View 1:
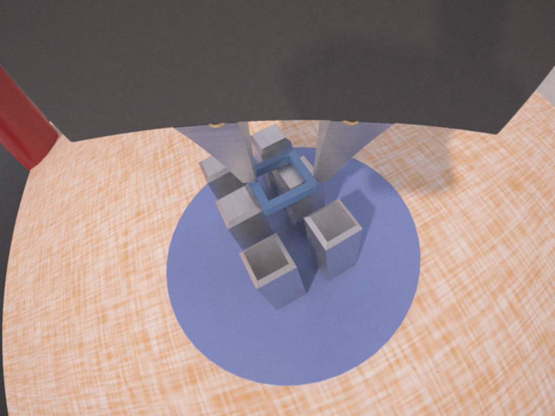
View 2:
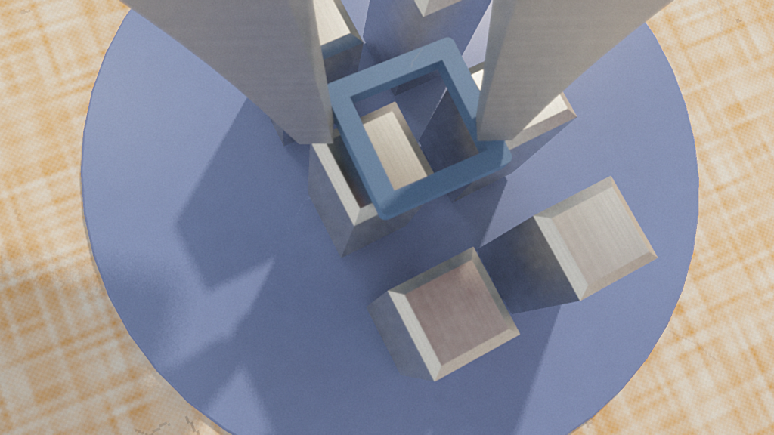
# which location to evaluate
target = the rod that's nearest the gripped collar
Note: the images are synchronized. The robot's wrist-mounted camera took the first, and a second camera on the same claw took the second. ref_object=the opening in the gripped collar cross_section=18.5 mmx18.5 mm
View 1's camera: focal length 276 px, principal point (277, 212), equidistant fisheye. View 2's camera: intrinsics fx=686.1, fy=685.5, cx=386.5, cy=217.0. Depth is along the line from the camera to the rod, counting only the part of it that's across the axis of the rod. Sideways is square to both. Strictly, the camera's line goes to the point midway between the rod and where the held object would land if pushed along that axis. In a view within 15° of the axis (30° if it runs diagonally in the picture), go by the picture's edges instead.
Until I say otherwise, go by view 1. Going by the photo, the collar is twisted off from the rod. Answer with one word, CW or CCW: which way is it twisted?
CW
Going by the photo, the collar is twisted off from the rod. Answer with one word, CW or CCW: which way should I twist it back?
CCW
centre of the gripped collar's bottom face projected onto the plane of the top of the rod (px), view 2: (414, 131)
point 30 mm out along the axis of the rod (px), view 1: (285, 122)
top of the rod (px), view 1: (296, 172)
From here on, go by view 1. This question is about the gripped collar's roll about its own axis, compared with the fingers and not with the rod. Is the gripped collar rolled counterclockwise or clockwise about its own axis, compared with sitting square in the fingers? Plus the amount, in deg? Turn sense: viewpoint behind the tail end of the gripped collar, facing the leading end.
counterclockwise, 24.8°
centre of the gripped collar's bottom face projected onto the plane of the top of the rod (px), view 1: (281, 183)
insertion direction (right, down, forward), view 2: [-0.12, 0.20, 0.97]
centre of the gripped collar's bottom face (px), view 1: (280, 182)
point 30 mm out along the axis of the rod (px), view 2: (399, 98)
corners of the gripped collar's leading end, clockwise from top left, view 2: (321, 95), (446, 45), (507, 166), (381, 222)
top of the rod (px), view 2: (376, 159)
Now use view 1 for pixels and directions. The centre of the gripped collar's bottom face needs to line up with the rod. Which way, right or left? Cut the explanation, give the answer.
right
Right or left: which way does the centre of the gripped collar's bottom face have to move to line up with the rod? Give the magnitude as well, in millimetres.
right, 7.9 mm
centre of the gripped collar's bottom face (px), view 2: (414, 131)
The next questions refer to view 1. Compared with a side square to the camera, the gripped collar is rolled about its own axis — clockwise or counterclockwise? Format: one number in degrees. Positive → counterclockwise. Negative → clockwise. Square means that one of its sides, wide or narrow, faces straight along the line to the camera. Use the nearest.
+12.3
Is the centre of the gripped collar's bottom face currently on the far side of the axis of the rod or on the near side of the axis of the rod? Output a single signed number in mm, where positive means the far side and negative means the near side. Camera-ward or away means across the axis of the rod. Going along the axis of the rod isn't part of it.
-4.2
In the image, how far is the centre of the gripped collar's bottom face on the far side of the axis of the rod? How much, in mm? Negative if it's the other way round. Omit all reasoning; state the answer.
-4.2
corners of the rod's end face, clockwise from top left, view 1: (276, 169), (301, 156), (316, 175), (290, 188)
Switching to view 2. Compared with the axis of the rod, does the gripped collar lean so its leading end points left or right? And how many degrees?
0.0°
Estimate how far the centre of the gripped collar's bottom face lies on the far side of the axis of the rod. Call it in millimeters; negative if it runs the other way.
+7.8
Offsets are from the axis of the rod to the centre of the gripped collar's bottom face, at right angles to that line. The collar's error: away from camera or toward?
Away from the camera.
